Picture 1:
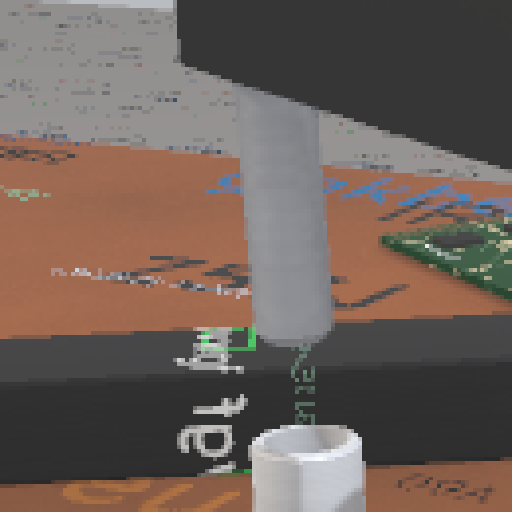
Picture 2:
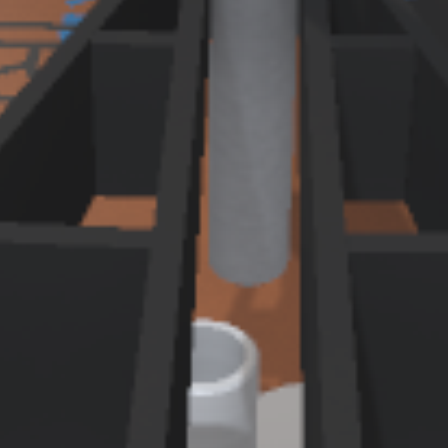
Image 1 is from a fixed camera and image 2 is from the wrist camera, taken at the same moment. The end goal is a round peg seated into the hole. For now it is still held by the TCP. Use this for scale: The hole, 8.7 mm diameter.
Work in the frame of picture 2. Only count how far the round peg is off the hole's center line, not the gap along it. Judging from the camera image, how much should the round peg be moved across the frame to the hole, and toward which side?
4.4 mm toward the left

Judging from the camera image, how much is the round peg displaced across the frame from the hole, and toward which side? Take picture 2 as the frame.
4.4 mm toward the right

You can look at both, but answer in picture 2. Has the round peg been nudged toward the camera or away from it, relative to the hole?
Away from it

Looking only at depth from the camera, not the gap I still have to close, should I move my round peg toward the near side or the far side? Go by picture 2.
Toward the near side.
